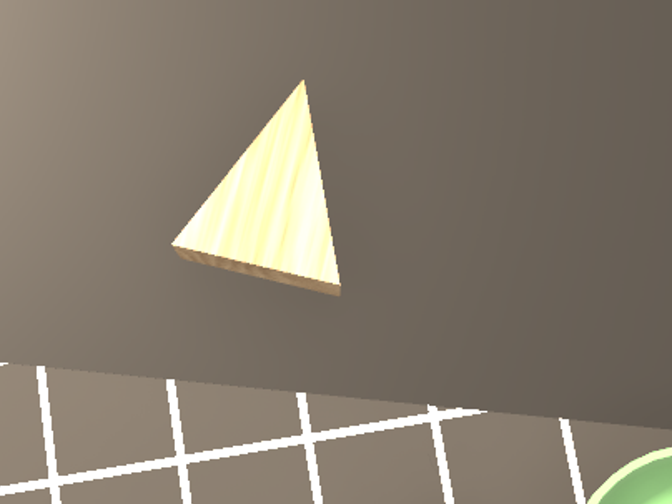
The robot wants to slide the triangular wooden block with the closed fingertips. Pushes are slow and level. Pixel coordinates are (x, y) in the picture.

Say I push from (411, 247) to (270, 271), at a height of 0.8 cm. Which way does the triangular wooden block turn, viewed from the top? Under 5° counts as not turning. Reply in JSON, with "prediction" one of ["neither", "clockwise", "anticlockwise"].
{"prediction": "clockwise"}

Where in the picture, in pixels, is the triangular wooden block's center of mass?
(273, 209)

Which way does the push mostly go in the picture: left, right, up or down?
left
